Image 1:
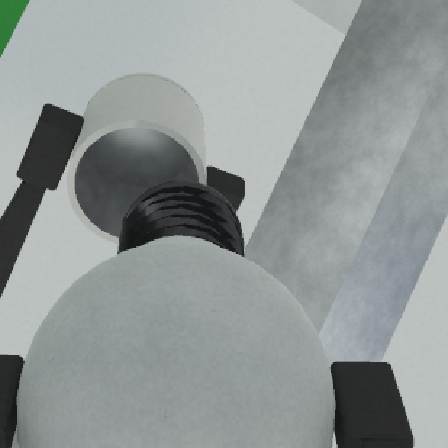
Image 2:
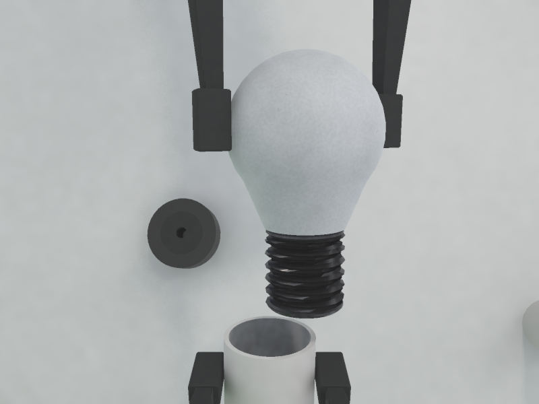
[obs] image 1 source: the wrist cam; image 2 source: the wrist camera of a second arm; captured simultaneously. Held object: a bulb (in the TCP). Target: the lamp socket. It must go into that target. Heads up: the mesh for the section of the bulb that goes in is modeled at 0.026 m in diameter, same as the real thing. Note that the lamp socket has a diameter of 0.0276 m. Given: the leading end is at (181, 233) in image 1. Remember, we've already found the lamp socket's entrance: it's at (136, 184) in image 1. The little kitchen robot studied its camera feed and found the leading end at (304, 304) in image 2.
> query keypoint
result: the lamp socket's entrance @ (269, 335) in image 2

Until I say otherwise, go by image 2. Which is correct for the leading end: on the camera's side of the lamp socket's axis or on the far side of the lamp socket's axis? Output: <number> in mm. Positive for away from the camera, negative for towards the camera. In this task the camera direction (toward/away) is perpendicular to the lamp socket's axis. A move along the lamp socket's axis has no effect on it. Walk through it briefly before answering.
Image 2: leading end at (304, 304), lamp socket at (269, 335)
Image 1: leading end at (181, 233), lamp socket at (136, 184)
Let g be the gap along the axis, d the offset away from image 2's camera, and s the offset to the right in image 2
s ≈ 11.4 mm
In image 2 it looks 10.0 mm out along the axis: 0.89 g + 0.45 d - 0.02 s = 10.0
In image 1 it looks 9.0 mm out along the axis: 0.46 g - 0.85 d + 0.28 s = 9.0
Solving: g = 11.7 mm, d = -0.5 mm
Answer: -0.5
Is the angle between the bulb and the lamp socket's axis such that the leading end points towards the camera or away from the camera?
Towards
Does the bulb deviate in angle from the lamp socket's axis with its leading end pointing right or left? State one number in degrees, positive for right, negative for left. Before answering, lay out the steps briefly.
Leading end at (304, 304)
50 mm back along its center line: (304, 151)
If it were straight, that would be at (308, 151)
The difference has a component of 3.5 px left
At about 3.23 px/mm, that's 3.5 / 3.23 = 1.1 mm
Its rear end leans asin(1.1 / 50) = 1° that way, so its leading end points right
Answer: 1
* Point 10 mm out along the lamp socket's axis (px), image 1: (134, 206)
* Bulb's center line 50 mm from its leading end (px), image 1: (177, 379)
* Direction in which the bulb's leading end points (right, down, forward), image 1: [-0.01, -0.25, 0.97]
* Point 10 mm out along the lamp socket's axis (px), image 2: (270, 307)
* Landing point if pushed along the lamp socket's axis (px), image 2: (303, 337)
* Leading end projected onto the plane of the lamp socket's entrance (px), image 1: (182, 206)
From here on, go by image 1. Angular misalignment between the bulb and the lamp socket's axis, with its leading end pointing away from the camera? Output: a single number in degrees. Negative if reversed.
2
